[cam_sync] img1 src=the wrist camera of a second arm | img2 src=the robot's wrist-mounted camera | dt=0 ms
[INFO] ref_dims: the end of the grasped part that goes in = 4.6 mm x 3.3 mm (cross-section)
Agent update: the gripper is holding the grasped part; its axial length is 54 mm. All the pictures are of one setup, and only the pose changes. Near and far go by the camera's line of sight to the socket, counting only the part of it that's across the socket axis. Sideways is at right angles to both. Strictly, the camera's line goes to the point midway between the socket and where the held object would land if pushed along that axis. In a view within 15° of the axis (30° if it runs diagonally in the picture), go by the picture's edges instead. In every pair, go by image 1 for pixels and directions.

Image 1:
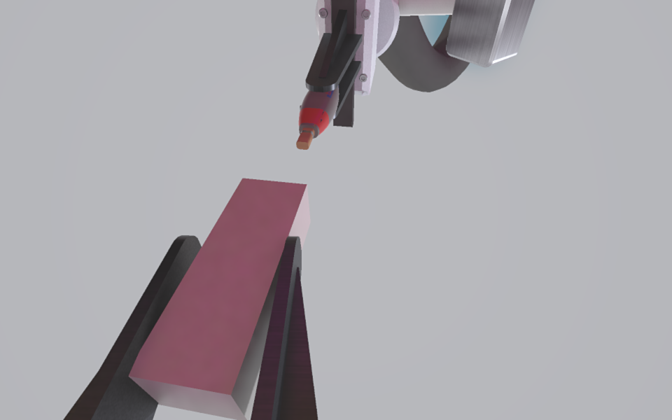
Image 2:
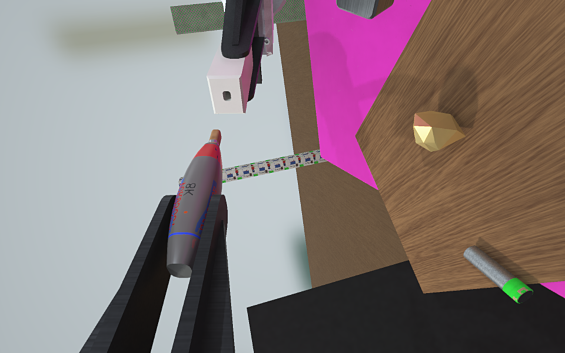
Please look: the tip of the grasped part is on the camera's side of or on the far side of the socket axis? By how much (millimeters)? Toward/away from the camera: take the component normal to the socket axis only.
0 mm

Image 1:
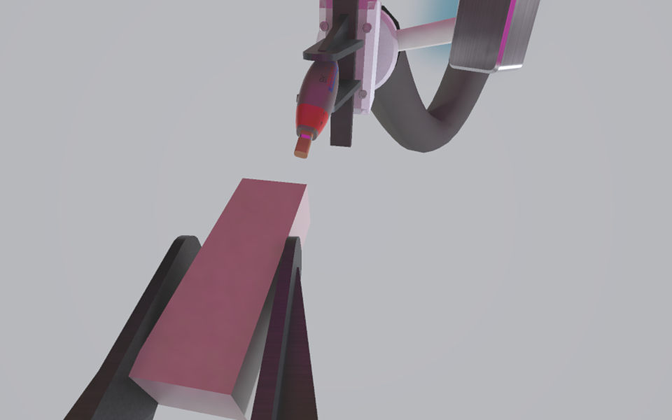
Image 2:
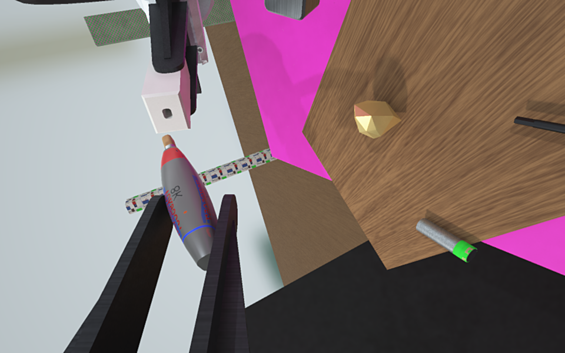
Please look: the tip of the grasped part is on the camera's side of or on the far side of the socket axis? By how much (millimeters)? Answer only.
Camera's side, 2 mm
